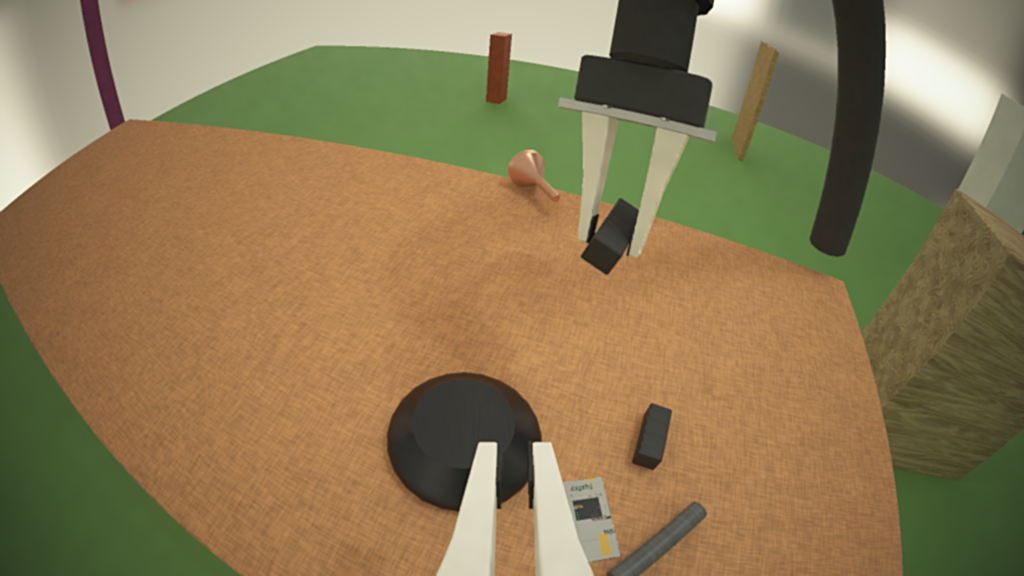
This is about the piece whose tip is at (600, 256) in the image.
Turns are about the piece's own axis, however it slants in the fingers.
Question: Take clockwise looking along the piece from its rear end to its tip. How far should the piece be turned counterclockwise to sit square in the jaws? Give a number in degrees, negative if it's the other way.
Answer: -22
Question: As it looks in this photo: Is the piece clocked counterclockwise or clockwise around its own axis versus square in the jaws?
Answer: clockwise
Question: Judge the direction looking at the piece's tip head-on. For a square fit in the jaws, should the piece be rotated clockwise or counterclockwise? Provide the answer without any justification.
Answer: counterclockwise
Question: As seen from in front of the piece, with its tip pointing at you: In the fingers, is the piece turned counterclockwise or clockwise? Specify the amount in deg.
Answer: 22° clockwise
